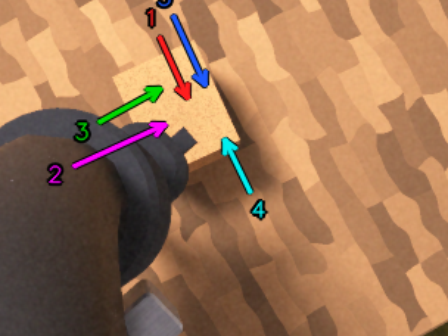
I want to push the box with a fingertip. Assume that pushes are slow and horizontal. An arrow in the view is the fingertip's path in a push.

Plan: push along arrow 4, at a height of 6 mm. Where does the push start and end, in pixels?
From [250, 191] to [225, 140]

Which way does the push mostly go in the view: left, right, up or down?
up

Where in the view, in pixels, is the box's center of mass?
[179, 116]

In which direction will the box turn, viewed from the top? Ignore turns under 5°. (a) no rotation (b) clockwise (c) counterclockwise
c
